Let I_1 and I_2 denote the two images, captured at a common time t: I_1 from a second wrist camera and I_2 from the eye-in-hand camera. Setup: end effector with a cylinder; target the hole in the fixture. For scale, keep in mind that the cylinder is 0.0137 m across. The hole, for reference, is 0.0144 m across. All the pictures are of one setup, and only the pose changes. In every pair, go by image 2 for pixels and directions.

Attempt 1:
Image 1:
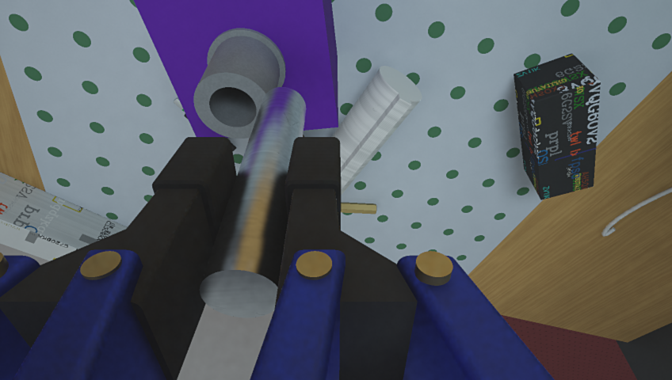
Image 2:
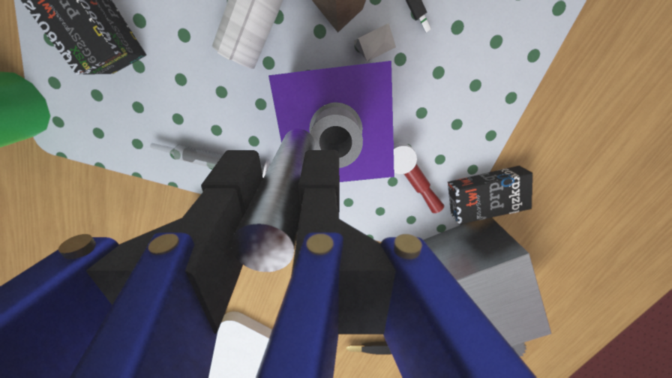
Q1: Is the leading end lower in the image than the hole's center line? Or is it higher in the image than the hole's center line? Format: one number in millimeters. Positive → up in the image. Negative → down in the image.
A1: -0.5
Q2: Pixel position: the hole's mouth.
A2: (335,142)
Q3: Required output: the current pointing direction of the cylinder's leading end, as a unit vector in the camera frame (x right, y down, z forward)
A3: [0.00, -0.48, 0.88]

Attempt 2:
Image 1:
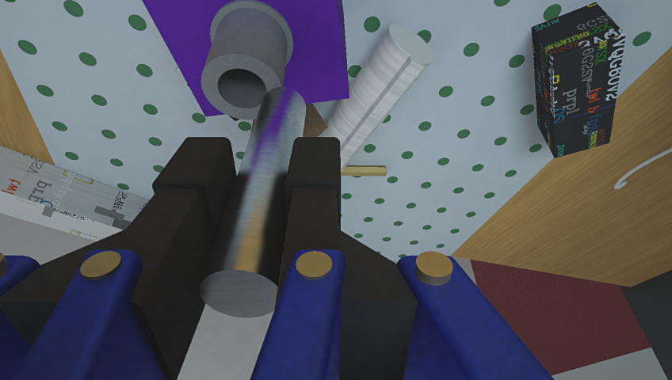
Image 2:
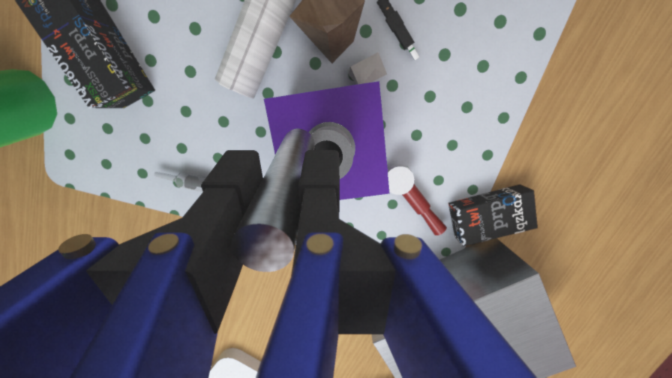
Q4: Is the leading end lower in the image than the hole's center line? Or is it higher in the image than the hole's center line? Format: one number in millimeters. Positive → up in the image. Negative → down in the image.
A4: 5.8
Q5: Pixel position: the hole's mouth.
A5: (326,156)
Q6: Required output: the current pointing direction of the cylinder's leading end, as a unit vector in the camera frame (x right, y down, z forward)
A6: [0.00, -0.48, 0.88]
